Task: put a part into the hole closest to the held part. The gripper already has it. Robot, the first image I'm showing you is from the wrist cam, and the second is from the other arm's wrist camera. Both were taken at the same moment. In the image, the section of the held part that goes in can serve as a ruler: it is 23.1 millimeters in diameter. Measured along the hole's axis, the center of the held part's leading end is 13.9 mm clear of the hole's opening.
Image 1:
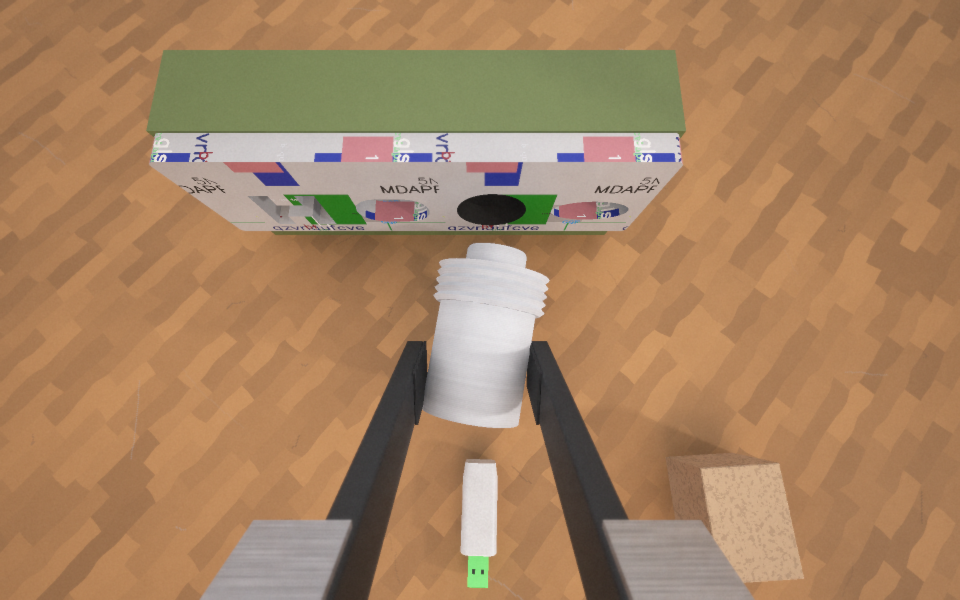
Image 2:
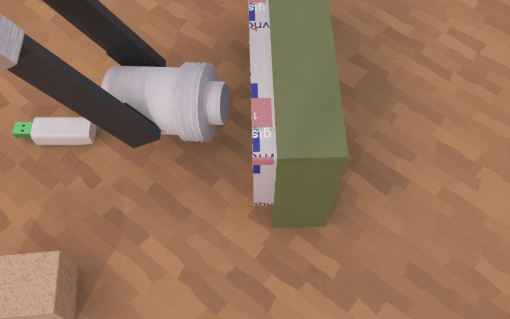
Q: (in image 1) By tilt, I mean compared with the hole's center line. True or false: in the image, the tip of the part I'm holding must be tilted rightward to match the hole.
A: False

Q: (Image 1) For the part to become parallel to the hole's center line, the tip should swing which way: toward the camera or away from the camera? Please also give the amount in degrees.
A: 7° away

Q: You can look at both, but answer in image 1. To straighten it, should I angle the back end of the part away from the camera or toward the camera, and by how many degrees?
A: Toward the camera, 7 degrees

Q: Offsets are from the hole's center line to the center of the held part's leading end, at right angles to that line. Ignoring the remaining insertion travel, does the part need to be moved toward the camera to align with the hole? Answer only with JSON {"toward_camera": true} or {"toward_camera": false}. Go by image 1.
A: {"toward_camera": true}

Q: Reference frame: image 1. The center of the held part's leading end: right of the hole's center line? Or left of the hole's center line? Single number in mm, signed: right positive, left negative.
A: 2.2

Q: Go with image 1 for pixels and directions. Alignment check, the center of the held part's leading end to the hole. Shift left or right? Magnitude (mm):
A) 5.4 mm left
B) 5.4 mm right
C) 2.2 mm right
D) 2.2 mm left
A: D
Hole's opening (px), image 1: (491, 211)
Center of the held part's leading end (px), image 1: (497, 251)
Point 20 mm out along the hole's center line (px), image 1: (491, 260)
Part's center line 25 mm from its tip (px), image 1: (486, 314)
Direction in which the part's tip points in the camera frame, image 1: [0.17, -0.98, 0.10]
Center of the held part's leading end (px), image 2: (225, 103)
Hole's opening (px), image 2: (250, 92)
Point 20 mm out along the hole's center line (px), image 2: (212, 93)
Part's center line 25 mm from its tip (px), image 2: (180, 101)
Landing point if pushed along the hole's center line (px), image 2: (251, 102)
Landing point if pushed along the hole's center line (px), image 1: (497, 218)
